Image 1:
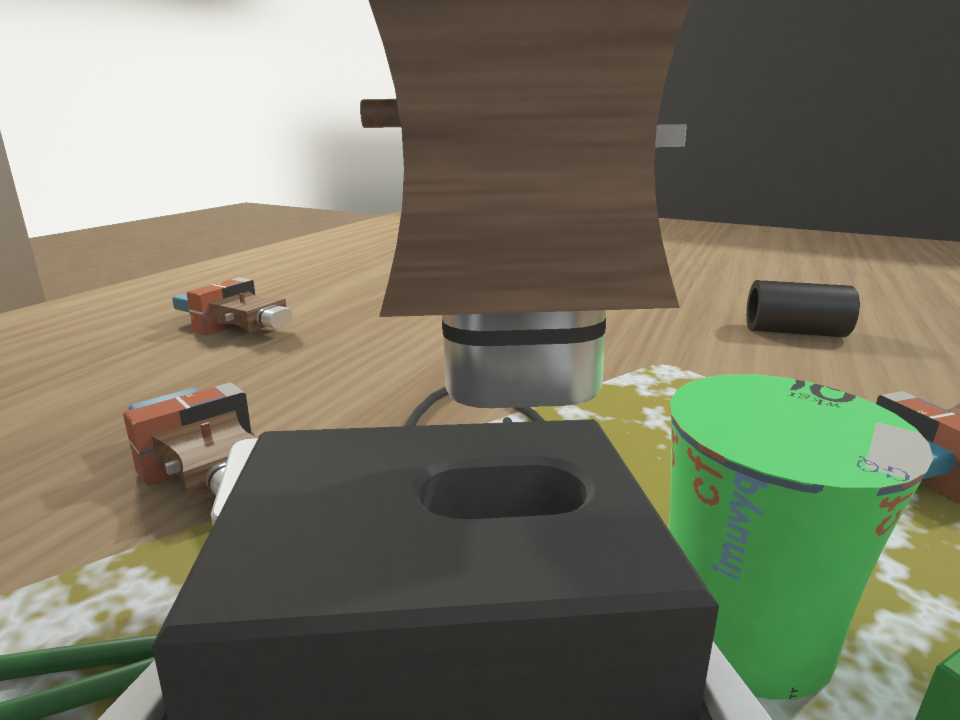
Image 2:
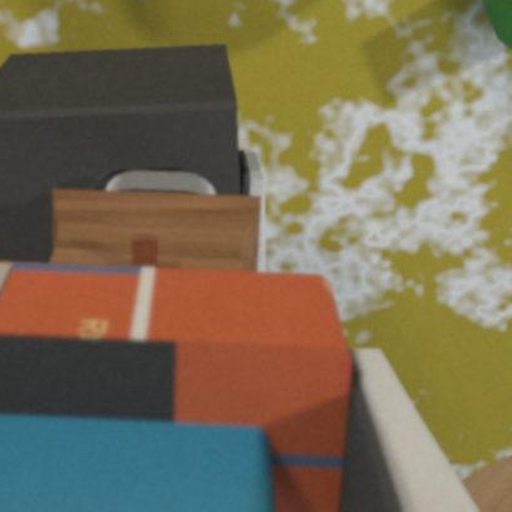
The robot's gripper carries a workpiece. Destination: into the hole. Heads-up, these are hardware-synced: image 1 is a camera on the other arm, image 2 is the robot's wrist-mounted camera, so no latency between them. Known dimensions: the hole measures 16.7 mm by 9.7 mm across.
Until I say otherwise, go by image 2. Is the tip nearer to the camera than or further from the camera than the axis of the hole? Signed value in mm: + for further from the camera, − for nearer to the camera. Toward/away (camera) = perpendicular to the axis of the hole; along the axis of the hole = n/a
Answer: -4.4

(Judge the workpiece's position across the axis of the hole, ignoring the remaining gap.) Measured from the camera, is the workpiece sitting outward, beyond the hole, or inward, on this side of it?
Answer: Inward

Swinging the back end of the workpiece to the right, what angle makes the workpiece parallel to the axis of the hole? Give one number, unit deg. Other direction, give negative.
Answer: +2

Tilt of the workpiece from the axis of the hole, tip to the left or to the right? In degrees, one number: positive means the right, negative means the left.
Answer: +2

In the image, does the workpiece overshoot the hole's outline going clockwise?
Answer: Yes.
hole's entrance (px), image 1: (503, 484)
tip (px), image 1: (523, 390)
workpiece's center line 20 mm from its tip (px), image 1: (524, 184)
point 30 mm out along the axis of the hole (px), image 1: (512, 166)
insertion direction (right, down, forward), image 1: [-0.01, 0.94, 0.34]
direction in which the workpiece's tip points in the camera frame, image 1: [0.02, 0.94, 0.34]
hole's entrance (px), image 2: (147, 200)
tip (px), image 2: (160, 199)
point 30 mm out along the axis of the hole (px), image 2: (135, 317)
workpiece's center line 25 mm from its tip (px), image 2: (145, 301)
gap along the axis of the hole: 8.3 mm
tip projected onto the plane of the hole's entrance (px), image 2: (162, 174)
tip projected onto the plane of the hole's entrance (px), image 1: (520, 463)

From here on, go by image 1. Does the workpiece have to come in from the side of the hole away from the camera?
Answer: Yes

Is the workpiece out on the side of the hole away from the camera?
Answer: Yes
